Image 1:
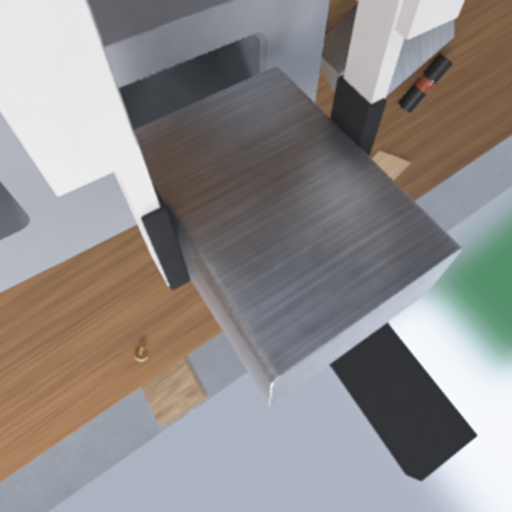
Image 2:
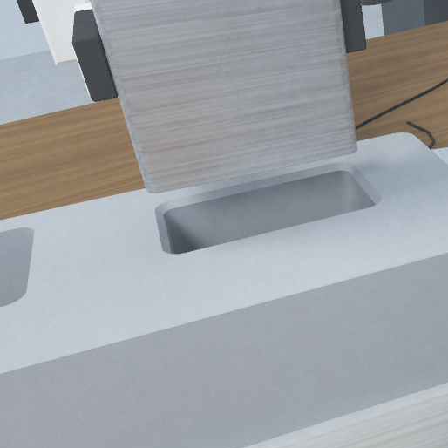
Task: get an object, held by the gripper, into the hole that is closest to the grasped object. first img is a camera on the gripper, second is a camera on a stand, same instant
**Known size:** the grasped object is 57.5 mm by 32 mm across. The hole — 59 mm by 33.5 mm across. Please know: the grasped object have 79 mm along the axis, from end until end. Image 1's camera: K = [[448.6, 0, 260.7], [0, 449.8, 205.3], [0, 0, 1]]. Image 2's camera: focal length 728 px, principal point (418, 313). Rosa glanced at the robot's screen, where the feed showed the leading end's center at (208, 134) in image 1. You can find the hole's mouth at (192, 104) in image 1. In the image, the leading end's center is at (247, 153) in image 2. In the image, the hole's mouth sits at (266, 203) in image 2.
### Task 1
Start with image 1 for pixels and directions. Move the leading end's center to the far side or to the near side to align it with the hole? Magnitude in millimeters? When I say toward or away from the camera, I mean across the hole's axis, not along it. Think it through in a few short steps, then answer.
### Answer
Image 1: leading end at (208, 134), hole at (192, 104)
Image 2: leading end at (247, 153), hole at (266, 203)
Let g be the gap along the axis, d the offset away from image 1's camera, and s the offset to the right in image 1
s ≈ -1.7 mm
In image 1 it looks 10.9 mm out along the axis: 0.74 g + 0.67 d = 10.9
In image 2 it looks 14.8 mm out along the axis: 0.91 g - 0.37 d + 0.18 s = 14.8
Solving: g = 16.0 mm, d = -1.4 mm
So: far side, 1.4 mm
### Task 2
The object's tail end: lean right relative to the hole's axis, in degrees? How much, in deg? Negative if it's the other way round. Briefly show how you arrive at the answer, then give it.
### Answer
Leading end at (208, 134)
50 mm back along its center line: (296, 245)
If it were straight, that would be at (293, 246)
The difference has a component of 3.4 px right
At about 3.52 px/mm, that's 3.4 / 3.52 = 1.0 mm
Its tail end leans asin(1.0 / 50) = 1° that way, so its leading end points left
So: 1
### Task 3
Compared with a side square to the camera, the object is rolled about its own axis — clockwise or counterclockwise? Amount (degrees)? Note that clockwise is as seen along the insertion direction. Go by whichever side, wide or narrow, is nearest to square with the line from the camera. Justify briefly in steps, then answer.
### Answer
Across its leading end, its midline runs from (129, 172) to (279, 100)
Square to the camera, that would run from (141, 187) to (275, 80)
So it's rolled about 20° clockwise
So: clockwise, 20°
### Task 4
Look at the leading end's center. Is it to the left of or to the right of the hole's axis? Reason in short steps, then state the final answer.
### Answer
Leading end at (208, 134), hole at (192, 104)
Gap along the axis ≈ 16.0 mm
Pushed straight in, it lands at (186, 105)
Its miss has a component of 4.9 px left
Scale that way ≈ 2.84 px/mm
Offset = 4.9 / 2.84 = 1.7 mm
So: left
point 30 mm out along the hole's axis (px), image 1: (235, 160)
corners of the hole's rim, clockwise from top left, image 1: (98, 100), (262, 34), (262, 106), (125, 168)
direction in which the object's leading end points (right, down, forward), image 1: [-0.55, -0.70, 0.45]
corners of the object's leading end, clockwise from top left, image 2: (140, 154), (329, 118), (360, 152), (147, 195)
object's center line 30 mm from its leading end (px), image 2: (224, 44)
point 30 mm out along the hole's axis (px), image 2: (244, 104)
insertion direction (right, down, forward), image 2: [0.08, 0.82, 0.56]
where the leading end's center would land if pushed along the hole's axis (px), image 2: (259, 204)
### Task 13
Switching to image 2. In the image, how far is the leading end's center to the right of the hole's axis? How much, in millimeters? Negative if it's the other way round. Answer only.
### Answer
-2.1
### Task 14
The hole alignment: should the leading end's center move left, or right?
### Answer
right
